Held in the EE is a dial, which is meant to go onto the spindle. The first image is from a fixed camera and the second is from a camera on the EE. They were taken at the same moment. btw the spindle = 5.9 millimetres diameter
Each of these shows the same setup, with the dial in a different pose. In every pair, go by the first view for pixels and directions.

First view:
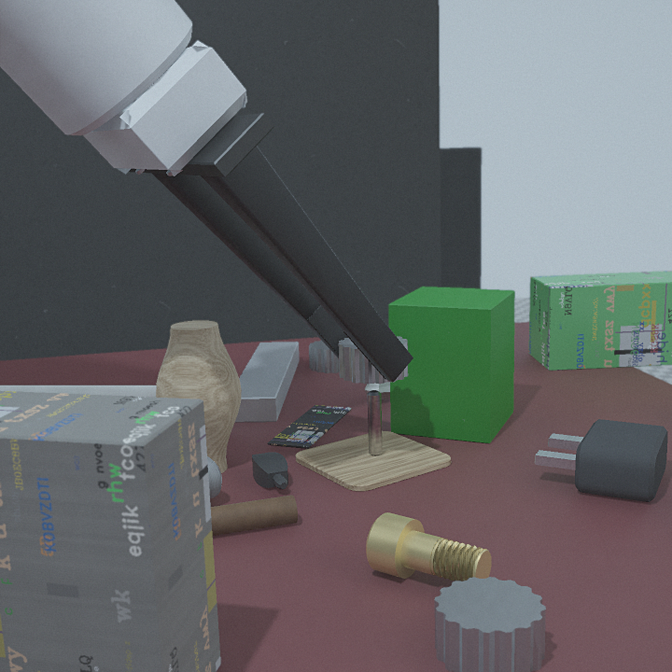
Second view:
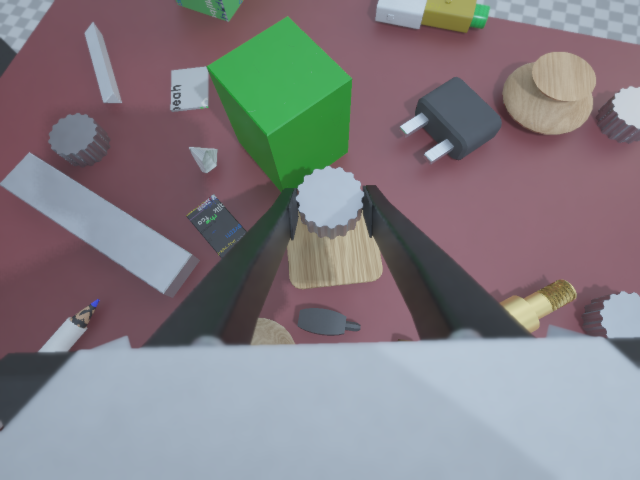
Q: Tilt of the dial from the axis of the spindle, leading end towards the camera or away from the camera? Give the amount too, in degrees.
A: 0.0 degrees
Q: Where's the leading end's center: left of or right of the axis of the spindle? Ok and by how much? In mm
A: 0 mm

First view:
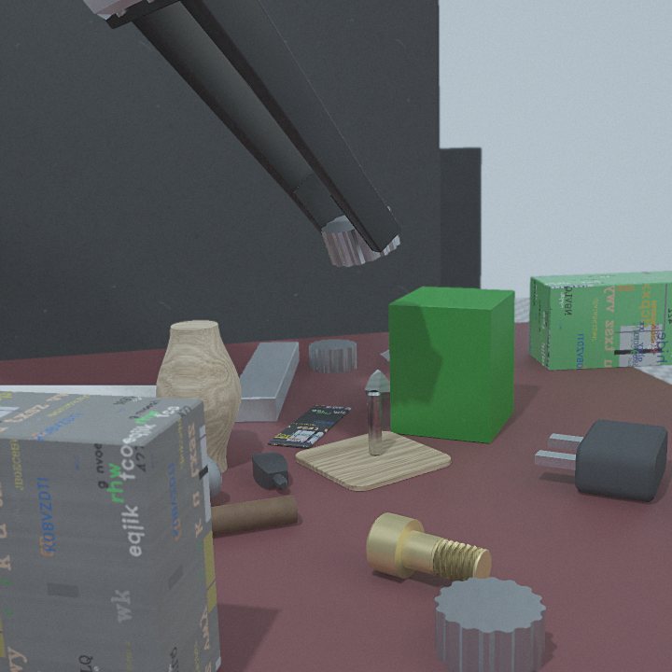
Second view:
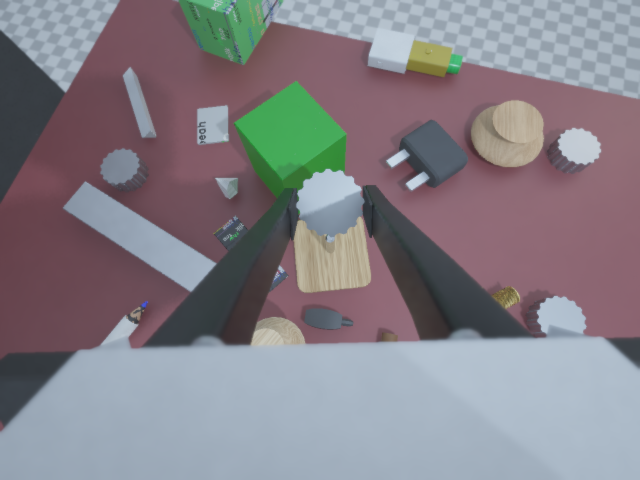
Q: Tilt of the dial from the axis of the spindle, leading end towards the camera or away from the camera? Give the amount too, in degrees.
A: 9.8 degrees away
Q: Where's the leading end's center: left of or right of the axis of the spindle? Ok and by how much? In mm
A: 2 mm left

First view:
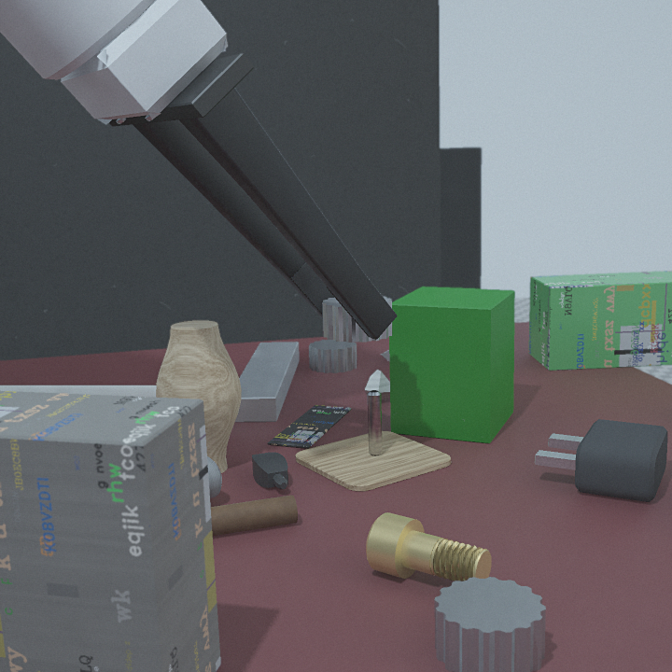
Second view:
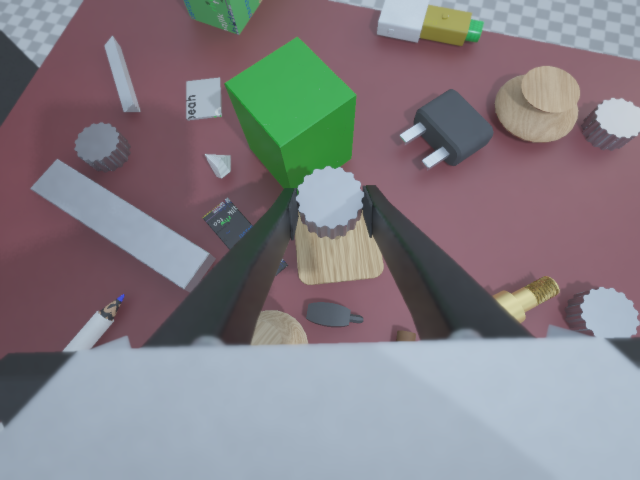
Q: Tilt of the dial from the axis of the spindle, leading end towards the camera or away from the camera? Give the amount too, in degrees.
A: 0.2 degrees away
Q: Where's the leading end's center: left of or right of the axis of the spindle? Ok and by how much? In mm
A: 6 mm left

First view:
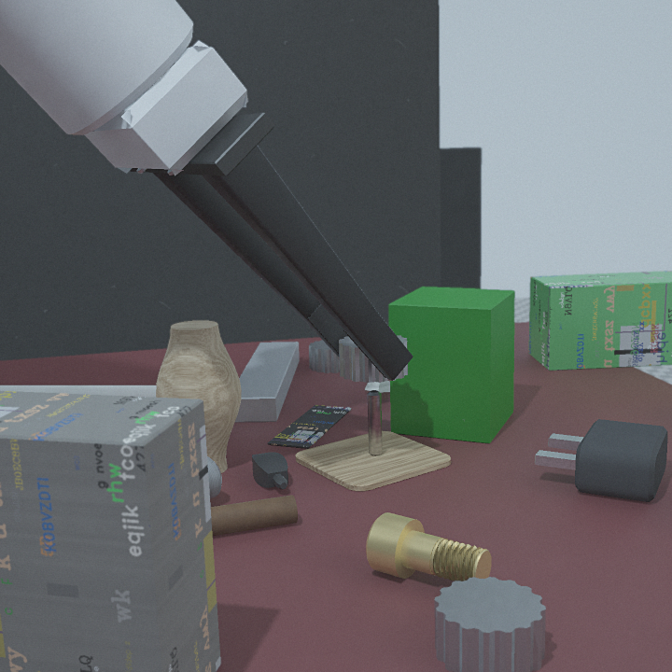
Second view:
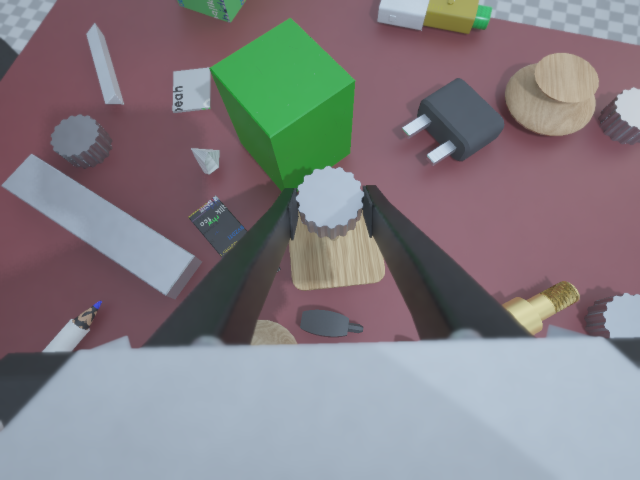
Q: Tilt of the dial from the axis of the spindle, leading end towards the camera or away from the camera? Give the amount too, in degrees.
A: 0.0 degrees
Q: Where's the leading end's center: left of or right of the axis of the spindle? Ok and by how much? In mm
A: 0 mm
